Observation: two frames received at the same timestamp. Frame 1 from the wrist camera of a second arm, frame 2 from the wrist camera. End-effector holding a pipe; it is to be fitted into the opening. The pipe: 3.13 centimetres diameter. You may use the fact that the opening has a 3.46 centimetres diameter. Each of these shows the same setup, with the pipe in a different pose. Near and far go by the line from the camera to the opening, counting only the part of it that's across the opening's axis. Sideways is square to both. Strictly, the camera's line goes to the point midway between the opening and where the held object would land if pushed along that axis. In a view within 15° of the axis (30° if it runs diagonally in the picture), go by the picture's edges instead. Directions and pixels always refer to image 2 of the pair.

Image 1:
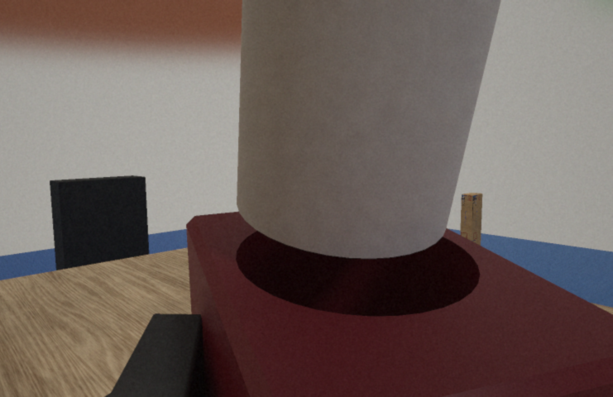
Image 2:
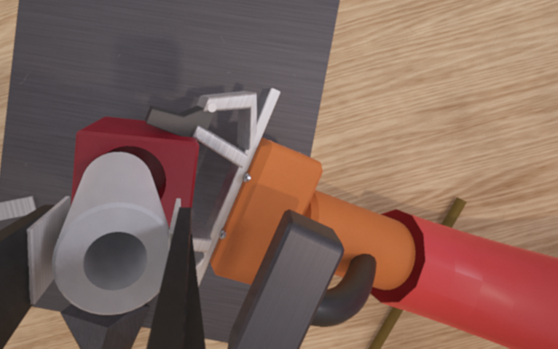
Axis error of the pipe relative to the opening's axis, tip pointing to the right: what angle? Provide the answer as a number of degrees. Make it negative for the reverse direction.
-7

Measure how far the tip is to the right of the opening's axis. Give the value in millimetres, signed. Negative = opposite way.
-4.0
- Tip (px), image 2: (117, 186)
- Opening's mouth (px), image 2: (129, 182)
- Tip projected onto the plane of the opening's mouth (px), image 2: (119, 182)

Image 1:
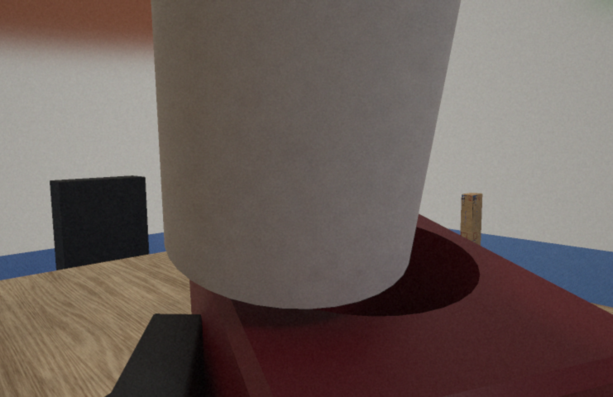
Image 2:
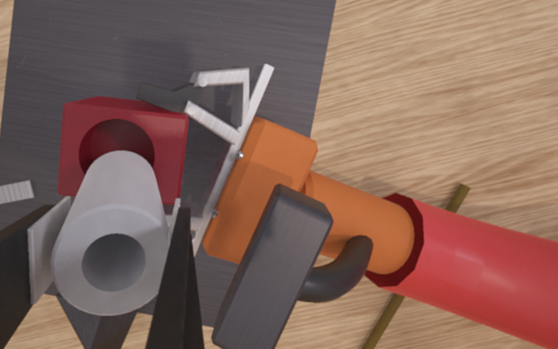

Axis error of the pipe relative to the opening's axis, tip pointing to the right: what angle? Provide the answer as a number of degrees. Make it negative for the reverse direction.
-7

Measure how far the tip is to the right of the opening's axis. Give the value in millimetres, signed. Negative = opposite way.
2.1
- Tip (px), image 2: (120, 184)
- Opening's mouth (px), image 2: (117, 155)
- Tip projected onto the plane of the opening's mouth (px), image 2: (122, 181)

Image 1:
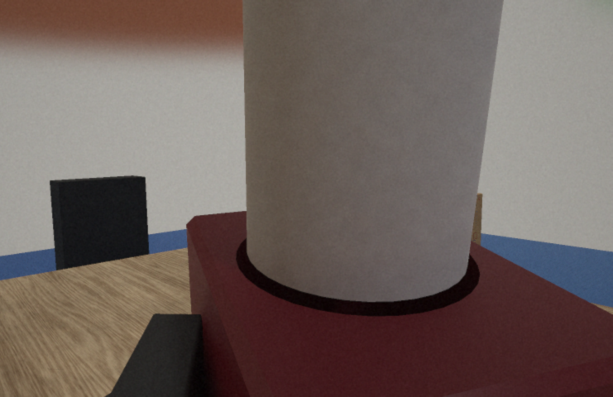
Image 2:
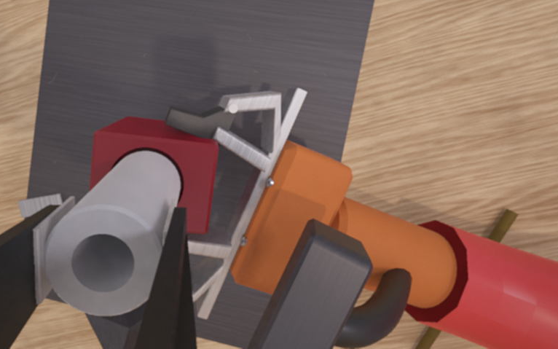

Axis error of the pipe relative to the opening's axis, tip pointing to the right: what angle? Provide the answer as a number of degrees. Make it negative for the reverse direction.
0

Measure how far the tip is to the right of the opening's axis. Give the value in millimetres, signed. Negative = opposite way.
0.0
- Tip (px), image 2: (145, 184)
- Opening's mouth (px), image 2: (146, 184)
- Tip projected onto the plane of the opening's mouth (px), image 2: (146, 184)

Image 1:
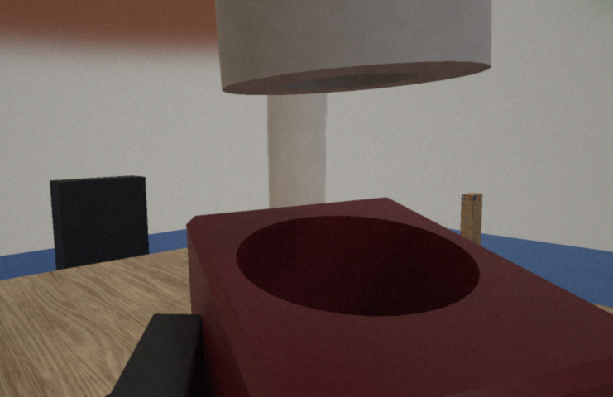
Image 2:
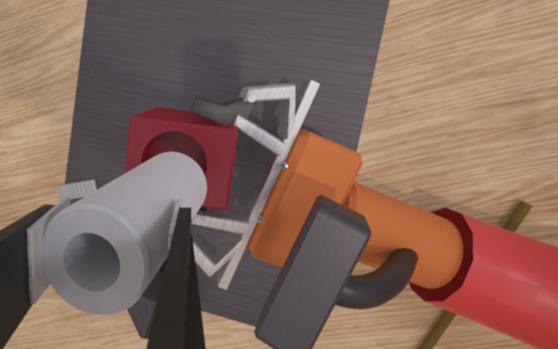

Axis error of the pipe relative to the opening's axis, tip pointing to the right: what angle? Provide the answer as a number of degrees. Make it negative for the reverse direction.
8

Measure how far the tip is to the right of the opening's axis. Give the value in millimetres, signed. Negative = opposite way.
4.9
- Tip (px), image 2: (173, 185)
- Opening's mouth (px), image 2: (173, 163)
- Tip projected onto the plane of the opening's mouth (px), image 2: (180, 171)
